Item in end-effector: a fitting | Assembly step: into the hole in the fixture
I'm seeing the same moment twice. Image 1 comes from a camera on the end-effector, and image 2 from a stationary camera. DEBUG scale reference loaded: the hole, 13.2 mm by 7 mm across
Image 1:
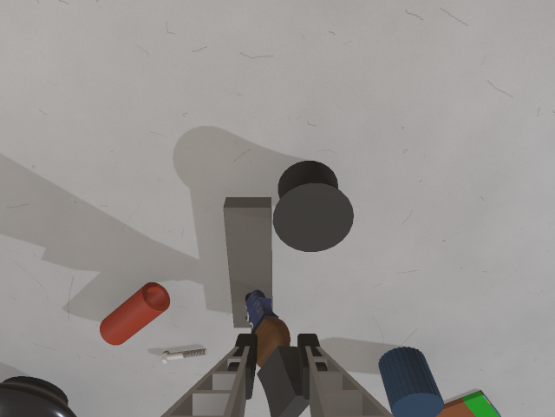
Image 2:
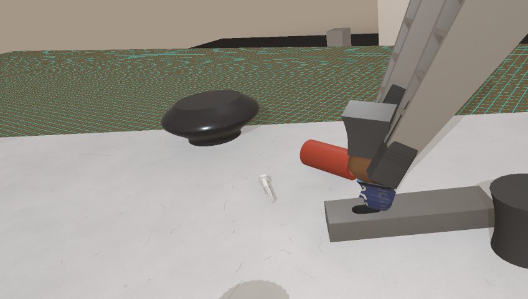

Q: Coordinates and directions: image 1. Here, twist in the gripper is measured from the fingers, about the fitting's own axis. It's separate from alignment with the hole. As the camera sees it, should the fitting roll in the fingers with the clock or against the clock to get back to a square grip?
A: against the clock
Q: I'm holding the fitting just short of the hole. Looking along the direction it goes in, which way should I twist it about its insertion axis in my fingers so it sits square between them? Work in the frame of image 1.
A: Counterclockwise
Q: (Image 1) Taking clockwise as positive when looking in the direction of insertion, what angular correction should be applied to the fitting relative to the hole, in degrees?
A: -29°
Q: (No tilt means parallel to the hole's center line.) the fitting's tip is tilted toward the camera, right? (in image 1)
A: yes
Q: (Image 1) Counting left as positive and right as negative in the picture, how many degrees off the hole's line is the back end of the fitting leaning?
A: -19°
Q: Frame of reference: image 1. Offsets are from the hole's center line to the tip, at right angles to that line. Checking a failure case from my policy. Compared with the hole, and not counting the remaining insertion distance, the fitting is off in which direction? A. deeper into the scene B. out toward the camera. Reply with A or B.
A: B
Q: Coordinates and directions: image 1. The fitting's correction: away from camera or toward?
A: Away from the camera.
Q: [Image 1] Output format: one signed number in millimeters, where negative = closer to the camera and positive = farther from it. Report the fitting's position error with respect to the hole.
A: -5.3
